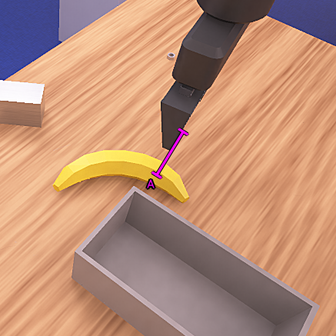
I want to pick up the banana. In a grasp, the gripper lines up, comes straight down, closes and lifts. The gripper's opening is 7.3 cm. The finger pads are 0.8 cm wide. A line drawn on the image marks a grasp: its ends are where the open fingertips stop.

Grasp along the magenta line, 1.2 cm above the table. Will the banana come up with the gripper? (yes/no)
no
